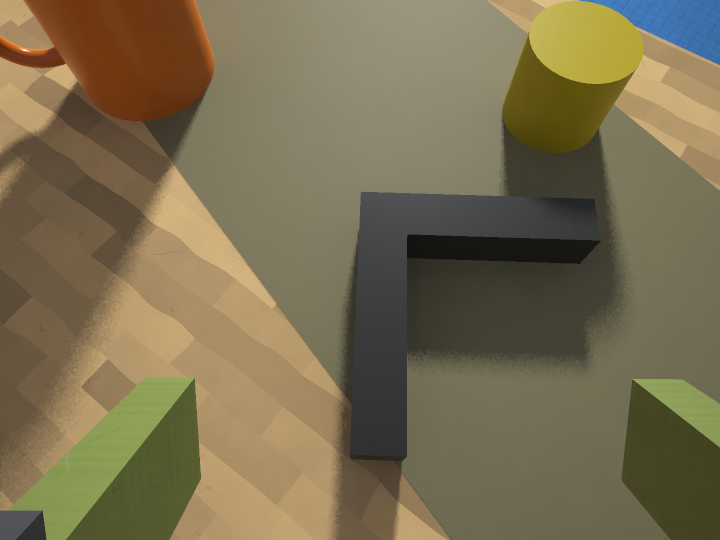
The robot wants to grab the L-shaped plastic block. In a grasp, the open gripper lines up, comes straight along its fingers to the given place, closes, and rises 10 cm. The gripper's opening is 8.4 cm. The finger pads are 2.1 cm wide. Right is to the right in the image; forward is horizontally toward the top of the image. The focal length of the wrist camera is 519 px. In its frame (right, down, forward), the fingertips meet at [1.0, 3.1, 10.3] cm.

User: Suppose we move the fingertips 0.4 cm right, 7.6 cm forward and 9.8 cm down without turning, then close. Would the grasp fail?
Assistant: Yes.

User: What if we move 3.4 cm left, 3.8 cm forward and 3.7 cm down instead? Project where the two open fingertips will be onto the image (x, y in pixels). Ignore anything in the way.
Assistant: [135, 309] and [420, 310]

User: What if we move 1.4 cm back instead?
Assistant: [191, 501] and [637, 503]
